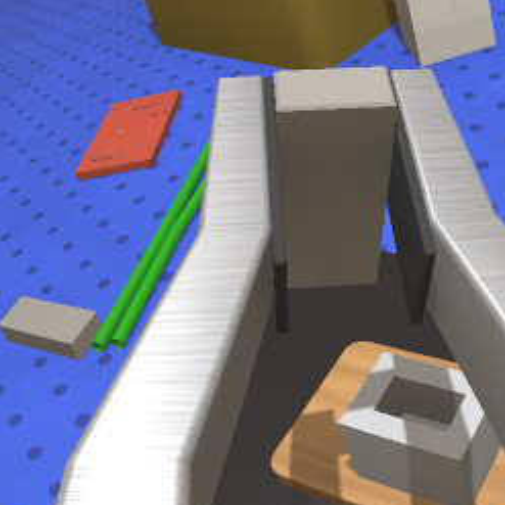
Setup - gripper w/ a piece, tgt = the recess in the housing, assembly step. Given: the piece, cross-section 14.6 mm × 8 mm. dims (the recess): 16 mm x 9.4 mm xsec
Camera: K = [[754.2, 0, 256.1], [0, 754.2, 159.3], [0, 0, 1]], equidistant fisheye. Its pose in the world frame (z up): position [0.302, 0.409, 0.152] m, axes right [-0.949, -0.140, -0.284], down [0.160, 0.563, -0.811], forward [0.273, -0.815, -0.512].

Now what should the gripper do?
Swing the piece's top 13° left and 12° to the far side, pivoting on its tip. Turn it 34° clockwise, as seen from its top. Move the piece 9.3 mm right and 1.9 mm to the far side. Then guide it straight in.
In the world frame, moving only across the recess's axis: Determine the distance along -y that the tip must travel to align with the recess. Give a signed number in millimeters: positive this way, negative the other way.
+3.9
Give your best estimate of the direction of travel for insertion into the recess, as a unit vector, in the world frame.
[0.00, 0.00, -1.00]
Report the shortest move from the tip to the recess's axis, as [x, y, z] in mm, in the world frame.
[-8.7, -3.9, 0.0]
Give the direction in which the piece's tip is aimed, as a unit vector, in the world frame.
[0.26, -0.15, -0.95]
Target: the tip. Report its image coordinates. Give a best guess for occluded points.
[326, 267]
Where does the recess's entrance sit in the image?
[419, 402]
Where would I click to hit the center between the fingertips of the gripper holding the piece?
[325, 111]
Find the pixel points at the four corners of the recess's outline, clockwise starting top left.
[394, 375], [466, 394], [446, 431], [373, 410]
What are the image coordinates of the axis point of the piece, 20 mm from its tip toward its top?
[330, 176]
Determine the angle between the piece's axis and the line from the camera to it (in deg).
39
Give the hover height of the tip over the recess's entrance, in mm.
41.8
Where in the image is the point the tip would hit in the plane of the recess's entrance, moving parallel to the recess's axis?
[375, 422]
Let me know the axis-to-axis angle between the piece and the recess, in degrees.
18
